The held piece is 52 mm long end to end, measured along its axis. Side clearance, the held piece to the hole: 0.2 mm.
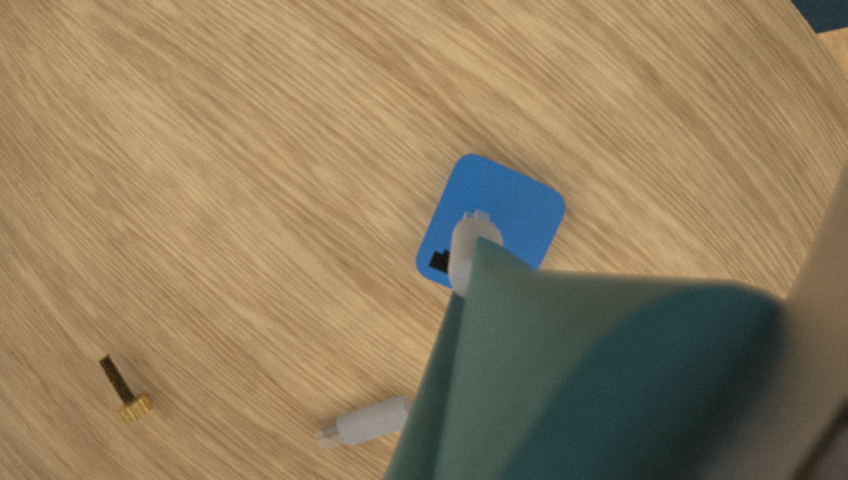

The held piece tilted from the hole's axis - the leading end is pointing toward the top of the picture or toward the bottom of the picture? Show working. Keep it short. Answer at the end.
Leading end at (476, 224)
10 mm back along its center line: (477, 232)
If it were straight, that would be at (477, 230)
The difference has a component of 3.0 px toward the bottom of the picture
At about 2.81 px/mm, that's 3.0 / 2.81 = 1.1 mm
Its rear end leans asin(1.1 / 10) = 6° that way, so its leading end points toward the top of the picture
Final answer: up
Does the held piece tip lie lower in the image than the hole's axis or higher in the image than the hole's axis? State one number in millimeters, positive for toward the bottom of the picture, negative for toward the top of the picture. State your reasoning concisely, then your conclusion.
Leading end at (476, 224), hole at (445, 264)
Gap along the axis ≈ 10.8 mm
Pushed straight in, it lands at (476, 219)
Its miss has a component of 45.7 px toward the top of the picture
Scale that way ≈ 2.46 px/mm
Offset = 45.7 / 2.46 = 18.6 mm
Final answer: -18.6
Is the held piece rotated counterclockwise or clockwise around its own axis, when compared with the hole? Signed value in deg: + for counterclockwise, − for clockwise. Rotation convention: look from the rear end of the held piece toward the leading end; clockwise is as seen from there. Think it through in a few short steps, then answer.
Across its leading end, its midline runs from (462, 218) to (490, 230)
Matched to the hole, that would run from (462, 218) to (491, 230)
So it's rolled about 1° clockwise
Final answer: -1
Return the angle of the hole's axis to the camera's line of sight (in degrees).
16°
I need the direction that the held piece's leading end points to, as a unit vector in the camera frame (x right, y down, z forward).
[0.09, -0.33, 0.94]
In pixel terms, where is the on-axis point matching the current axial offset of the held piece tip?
(444, 272)
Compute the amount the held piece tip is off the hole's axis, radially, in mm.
22.1 mm
